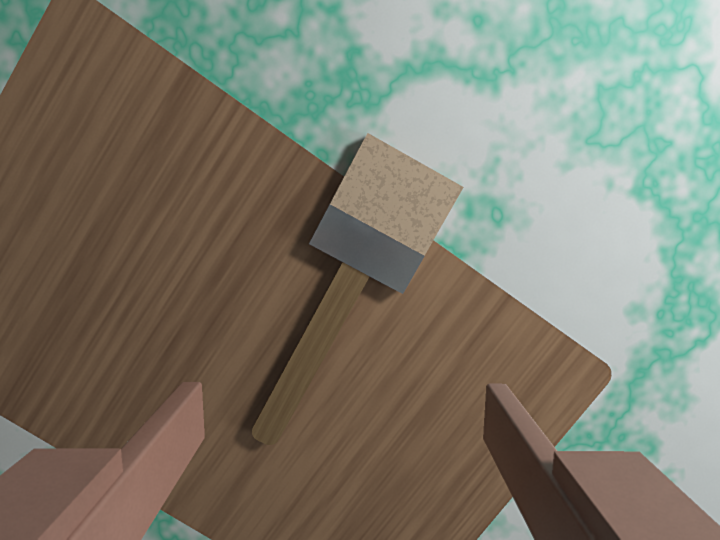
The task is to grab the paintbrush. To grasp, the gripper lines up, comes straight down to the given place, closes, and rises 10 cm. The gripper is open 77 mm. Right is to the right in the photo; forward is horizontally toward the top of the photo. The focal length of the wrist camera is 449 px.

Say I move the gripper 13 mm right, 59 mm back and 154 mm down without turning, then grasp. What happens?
A finger hits the paintbrush on the way in.
